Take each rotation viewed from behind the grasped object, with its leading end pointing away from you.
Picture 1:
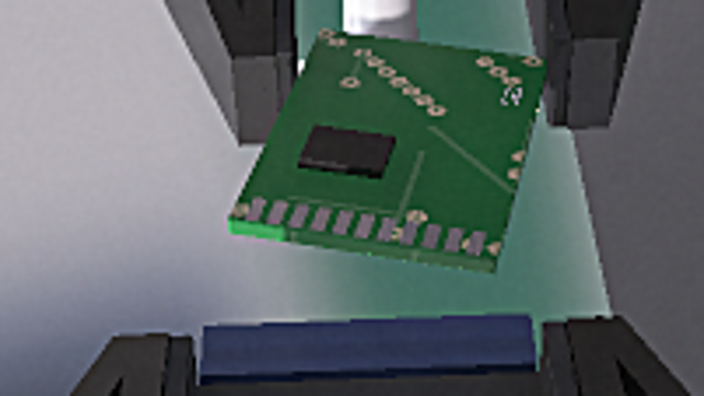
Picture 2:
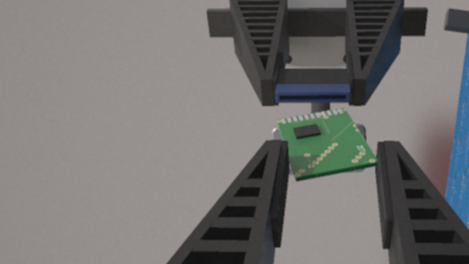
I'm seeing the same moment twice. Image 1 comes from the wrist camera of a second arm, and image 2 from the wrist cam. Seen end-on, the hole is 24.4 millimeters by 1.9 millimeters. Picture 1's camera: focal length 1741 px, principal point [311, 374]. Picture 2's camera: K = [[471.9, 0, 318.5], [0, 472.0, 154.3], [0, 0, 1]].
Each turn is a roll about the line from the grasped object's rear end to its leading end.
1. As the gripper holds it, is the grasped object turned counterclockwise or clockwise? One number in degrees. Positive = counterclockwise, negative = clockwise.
4
